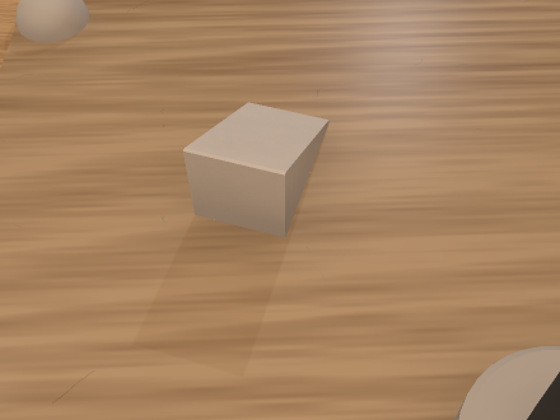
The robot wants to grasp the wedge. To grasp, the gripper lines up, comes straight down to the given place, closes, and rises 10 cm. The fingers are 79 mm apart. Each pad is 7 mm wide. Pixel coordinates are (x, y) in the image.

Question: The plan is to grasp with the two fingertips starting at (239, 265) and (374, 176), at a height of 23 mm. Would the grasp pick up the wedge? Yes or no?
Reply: No
